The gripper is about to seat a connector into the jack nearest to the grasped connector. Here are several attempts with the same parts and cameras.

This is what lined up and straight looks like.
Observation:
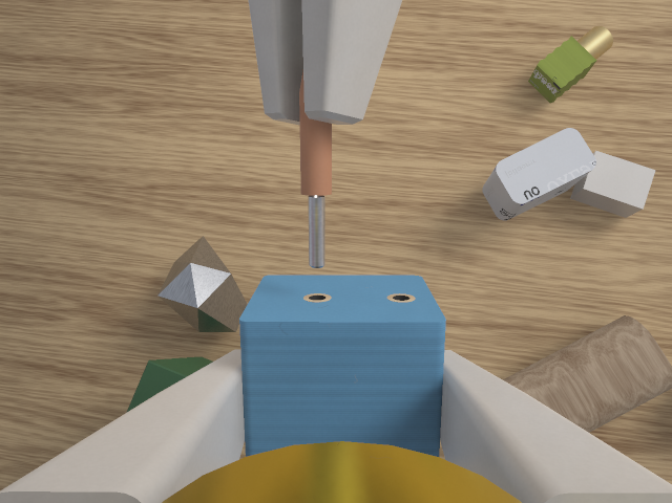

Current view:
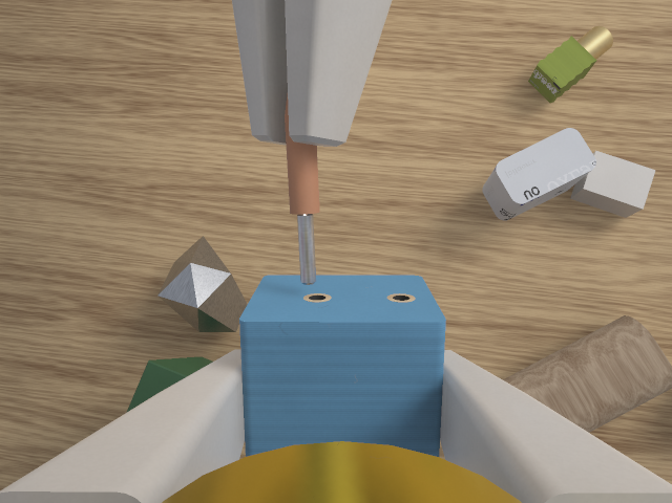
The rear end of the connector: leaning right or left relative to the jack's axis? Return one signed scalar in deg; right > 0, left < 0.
-2.2
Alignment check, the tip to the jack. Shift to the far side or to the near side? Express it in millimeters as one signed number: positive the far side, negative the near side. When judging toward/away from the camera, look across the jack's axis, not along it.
-2.4
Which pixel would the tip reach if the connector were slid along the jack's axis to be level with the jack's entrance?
(308, 295)
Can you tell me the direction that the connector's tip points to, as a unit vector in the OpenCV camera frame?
[0.04, 0.98, 0.17]

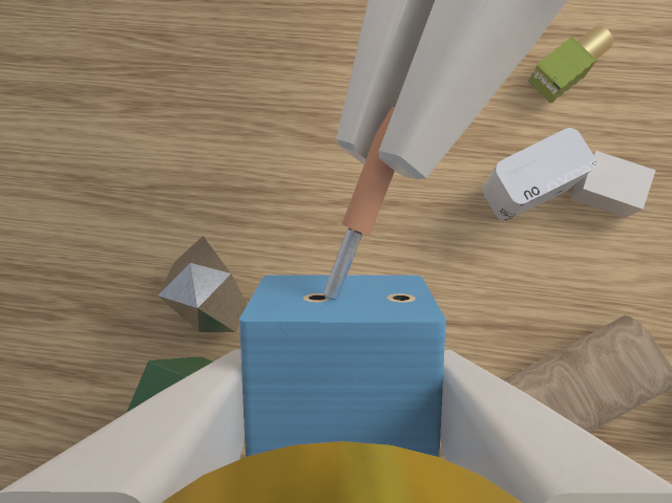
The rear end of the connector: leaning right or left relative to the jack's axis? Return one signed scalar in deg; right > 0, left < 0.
+20.9
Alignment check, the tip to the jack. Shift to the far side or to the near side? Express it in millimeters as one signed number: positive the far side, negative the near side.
+2.3
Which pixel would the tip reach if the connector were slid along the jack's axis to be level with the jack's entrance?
(329, 300)
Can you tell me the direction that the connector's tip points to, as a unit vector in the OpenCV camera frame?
[-0.35, 0.93, 0.09]

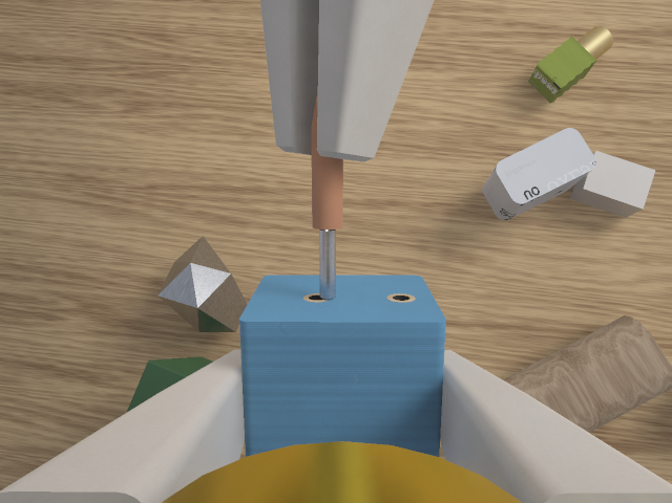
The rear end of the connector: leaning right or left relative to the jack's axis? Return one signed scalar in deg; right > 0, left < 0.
0.0
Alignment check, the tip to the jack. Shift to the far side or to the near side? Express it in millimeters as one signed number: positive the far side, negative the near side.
+1.1
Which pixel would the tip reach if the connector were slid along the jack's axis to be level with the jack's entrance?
(327, 299)
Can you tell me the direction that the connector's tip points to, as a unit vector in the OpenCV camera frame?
[0.00, 0.98, 0.22]

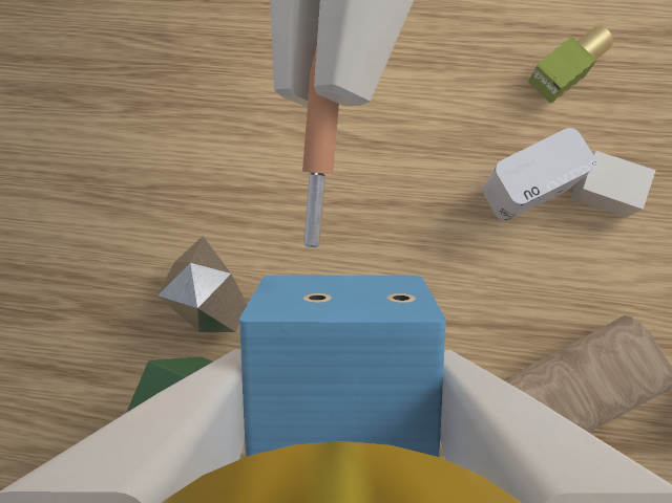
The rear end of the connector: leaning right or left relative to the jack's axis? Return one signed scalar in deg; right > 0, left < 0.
+5.3
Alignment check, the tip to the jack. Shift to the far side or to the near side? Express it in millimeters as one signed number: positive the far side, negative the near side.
-0.6
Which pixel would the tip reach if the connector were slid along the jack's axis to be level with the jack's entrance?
(312, 297)
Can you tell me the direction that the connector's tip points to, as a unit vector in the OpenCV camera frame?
[-0.09, 0.99, 0.14]

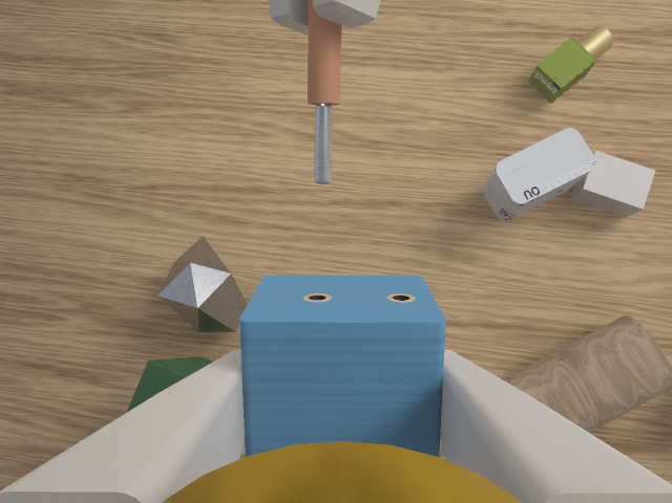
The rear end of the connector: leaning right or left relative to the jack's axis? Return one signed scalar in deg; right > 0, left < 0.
+1.1
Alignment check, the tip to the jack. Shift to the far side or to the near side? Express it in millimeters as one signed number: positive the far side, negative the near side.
+2.1
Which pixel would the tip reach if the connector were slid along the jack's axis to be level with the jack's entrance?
(323, 300)
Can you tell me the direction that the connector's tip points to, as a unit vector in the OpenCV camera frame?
[-0.02, 0.98, 0.20]

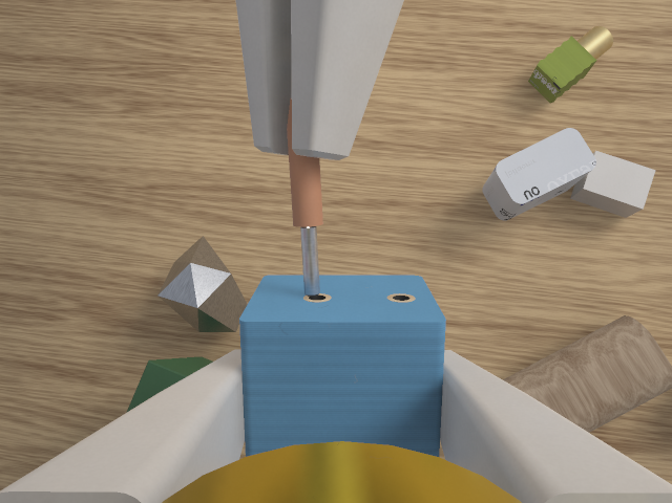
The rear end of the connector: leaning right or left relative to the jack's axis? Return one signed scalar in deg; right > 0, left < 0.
-2.7
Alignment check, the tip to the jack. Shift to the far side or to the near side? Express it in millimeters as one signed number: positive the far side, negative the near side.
-1.5
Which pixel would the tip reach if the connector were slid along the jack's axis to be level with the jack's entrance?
(312, 296)
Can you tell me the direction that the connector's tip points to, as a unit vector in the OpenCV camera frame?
[0.05, 0.98, 0.19]

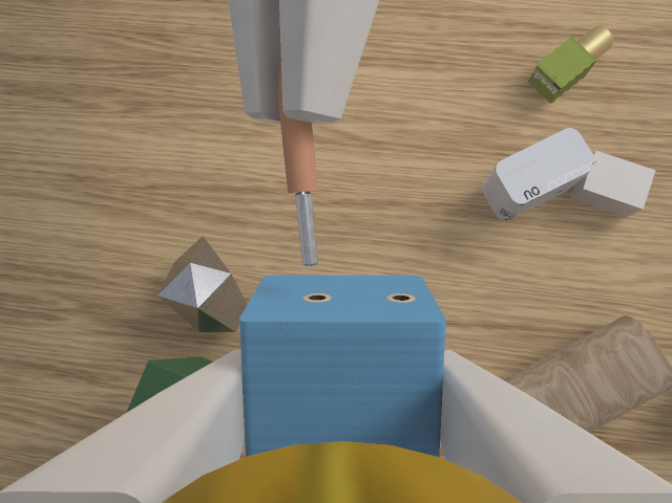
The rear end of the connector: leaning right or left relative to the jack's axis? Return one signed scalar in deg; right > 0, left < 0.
-5.1
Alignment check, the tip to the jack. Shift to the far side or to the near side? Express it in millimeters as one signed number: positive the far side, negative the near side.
+0.5
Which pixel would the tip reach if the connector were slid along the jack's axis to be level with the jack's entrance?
(310, 298)
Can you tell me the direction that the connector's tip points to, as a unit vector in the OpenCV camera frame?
[0.09, 0.99, 0.12]
